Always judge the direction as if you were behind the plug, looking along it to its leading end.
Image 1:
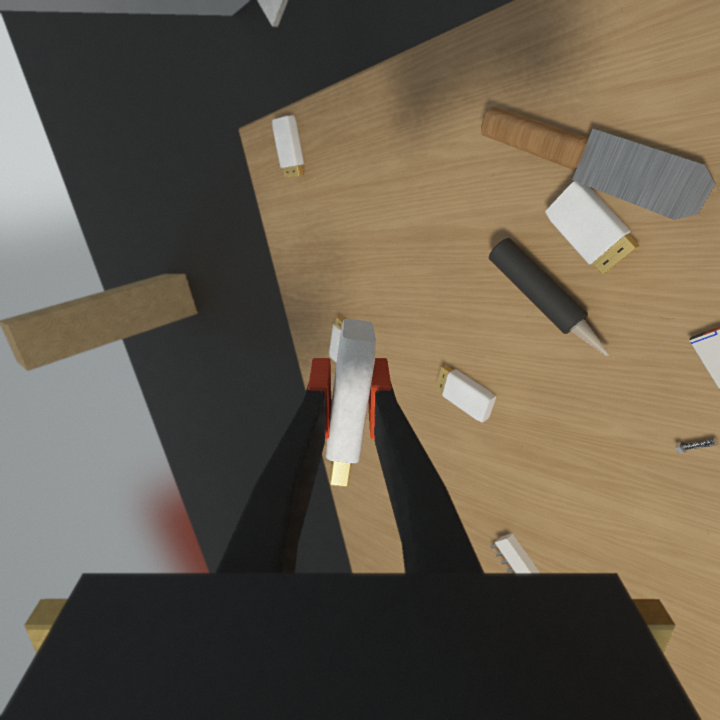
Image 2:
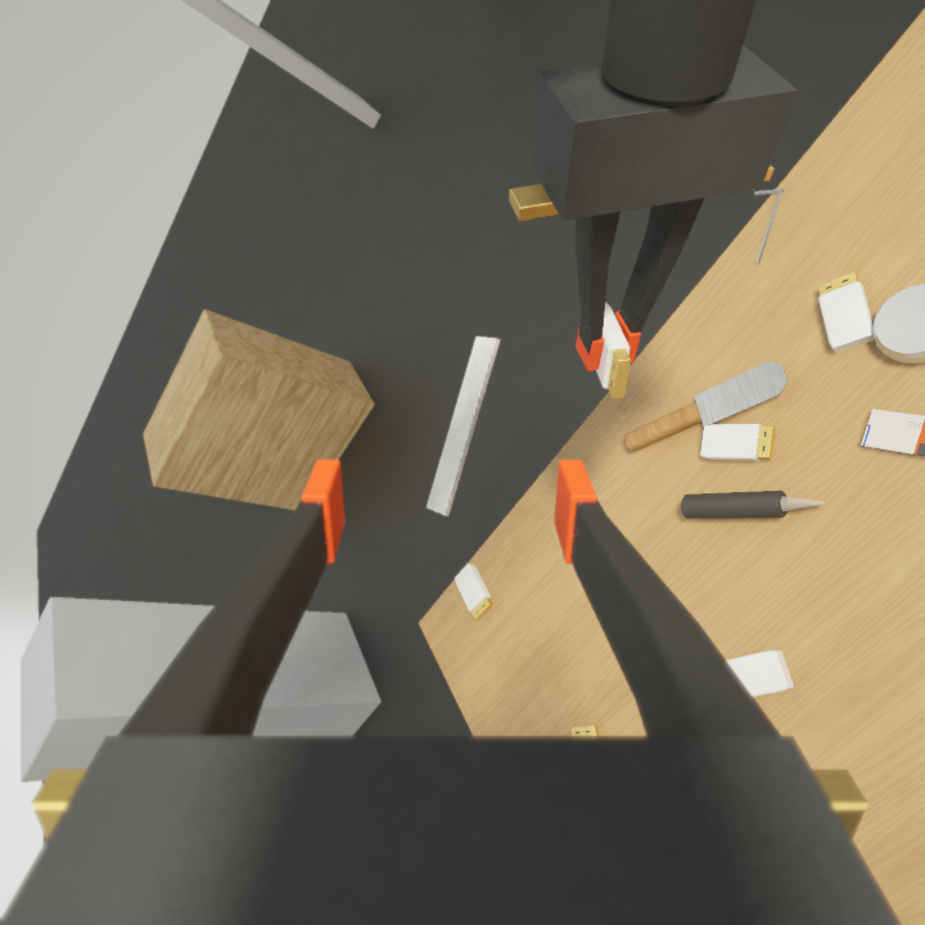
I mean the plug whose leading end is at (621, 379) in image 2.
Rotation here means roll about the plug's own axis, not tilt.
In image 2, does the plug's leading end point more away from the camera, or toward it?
Toward
